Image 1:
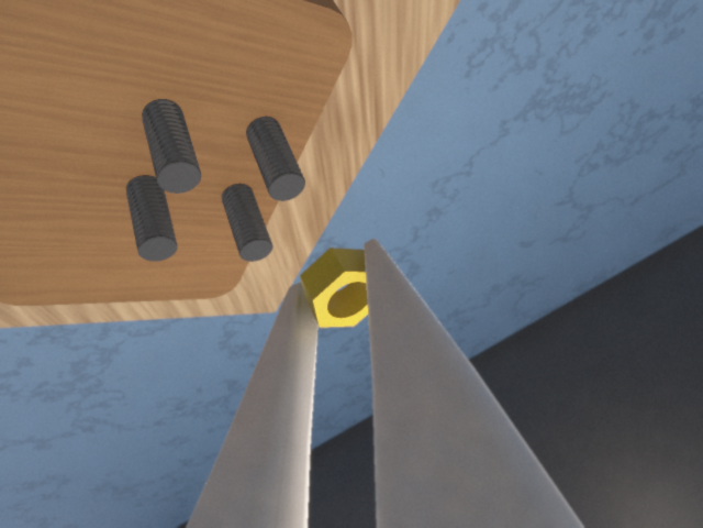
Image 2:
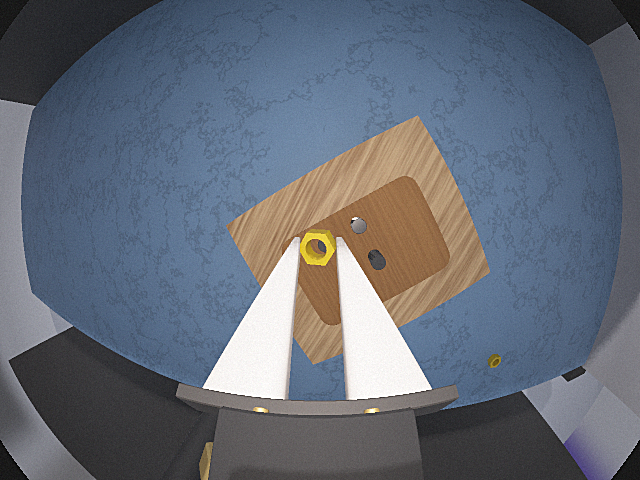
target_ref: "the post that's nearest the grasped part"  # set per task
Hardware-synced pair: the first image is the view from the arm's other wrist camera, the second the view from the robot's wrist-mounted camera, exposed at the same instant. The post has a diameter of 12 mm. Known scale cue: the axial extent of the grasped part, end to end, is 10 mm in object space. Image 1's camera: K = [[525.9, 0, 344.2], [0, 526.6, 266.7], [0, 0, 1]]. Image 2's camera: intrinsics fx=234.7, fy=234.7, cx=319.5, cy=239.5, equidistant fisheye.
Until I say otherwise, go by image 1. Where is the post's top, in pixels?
x=287, y=188

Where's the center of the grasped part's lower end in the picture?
x=334, y=275

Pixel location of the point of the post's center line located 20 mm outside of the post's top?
x=308, y=238

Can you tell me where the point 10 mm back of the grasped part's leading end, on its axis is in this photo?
x=349, y=299

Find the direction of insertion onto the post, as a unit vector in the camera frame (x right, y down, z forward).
[-0.35, -0.78, 0.52]

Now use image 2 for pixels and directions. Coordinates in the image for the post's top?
x=325, y=245

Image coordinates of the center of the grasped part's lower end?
x=320, y=244

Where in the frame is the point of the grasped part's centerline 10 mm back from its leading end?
x=316, y=249

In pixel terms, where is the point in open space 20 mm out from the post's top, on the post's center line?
x=323, y=249

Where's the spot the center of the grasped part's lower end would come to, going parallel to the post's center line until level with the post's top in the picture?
x=324, y=237

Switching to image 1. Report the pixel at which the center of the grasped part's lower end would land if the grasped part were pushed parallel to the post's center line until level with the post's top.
x=299, y=194

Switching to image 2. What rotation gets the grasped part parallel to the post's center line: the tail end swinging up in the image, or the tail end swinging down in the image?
up

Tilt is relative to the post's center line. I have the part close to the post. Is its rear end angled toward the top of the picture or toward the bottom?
Bottom

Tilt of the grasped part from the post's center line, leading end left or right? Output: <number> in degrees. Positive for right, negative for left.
9

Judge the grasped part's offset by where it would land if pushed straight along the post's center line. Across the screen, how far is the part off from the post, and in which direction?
0.6 mm to the left

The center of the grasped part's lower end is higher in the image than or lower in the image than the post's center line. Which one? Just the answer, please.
higher

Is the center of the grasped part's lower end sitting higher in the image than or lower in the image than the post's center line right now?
higher

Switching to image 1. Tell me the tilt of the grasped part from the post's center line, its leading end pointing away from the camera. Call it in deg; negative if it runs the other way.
11

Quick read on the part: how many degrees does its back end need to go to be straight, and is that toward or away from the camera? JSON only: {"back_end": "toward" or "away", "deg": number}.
{"back_end": "away", "deg": 11}
